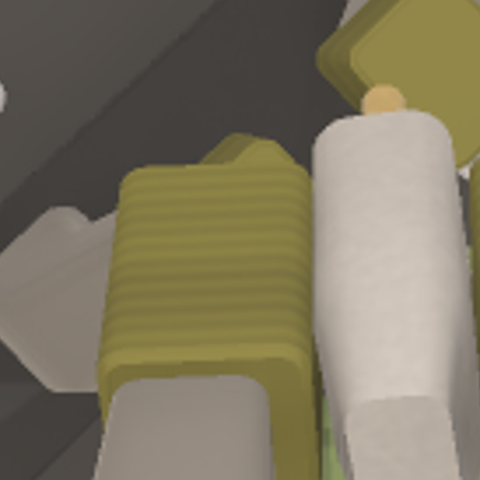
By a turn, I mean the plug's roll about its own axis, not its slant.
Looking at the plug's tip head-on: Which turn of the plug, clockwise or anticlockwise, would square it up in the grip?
anticlockwise
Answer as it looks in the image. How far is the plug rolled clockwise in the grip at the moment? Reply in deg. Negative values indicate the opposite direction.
-5
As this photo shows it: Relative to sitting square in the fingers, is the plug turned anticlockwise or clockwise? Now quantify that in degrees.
anticlockwise, 5°
